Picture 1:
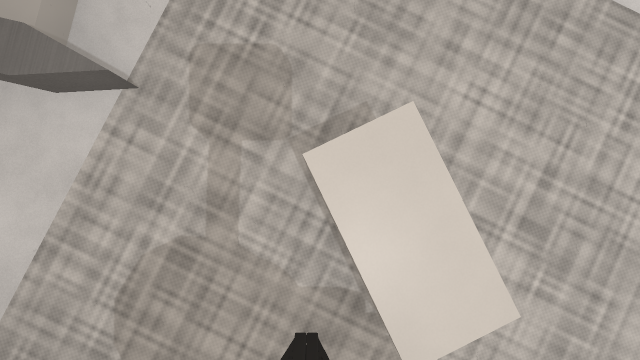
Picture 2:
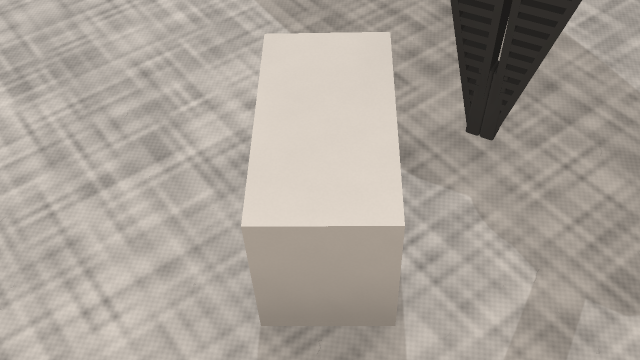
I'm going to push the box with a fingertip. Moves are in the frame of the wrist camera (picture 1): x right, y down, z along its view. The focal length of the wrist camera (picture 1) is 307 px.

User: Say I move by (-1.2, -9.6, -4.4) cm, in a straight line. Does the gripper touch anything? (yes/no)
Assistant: no

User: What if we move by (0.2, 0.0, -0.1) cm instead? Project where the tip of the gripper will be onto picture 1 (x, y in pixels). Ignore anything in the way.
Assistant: (310, 342)

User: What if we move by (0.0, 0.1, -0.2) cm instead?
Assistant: (306, 344)
